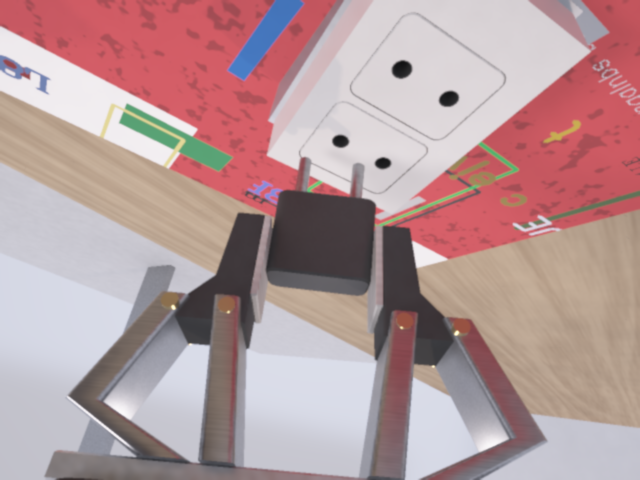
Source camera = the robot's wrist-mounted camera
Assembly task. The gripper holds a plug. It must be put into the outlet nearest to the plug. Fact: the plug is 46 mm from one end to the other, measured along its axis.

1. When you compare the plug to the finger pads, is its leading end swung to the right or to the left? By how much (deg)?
2° right
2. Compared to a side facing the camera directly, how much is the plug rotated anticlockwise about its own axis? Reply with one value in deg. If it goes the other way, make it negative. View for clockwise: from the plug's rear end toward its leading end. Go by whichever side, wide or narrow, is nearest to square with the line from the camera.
1
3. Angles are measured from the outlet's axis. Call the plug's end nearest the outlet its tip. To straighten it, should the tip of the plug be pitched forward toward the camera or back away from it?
The tip should be pitched back away from the camera.
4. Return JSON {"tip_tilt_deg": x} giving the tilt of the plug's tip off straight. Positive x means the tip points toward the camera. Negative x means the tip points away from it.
{"tip_tilt_deg": 12}
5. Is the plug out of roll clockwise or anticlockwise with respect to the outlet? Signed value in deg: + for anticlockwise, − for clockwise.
28
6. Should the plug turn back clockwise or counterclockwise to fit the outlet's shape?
clockwise
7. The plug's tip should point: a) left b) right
a
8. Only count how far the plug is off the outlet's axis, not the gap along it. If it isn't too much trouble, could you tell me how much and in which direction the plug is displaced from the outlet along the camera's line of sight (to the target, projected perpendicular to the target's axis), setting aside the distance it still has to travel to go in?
2 mm toward the camera
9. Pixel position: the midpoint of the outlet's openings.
(362, 152)
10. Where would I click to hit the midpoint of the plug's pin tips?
(332, 162)
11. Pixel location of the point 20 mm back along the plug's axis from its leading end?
(326, 211)
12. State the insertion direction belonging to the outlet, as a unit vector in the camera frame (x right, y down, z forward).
[0.08, -0.81, 0.58]
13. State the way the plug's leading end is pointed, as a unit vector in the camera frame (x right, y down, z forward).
[0.11, -0.91, 0.40]
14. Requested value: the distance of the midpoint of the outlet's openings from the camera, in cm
16.7 cm
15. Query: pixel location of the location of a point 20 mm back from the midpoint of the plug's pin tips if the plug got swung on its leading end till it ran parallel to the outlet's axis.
(328, 205)
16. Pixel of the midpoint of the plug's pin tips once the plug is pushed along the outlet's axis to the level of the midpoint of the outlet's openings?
(333, 147)
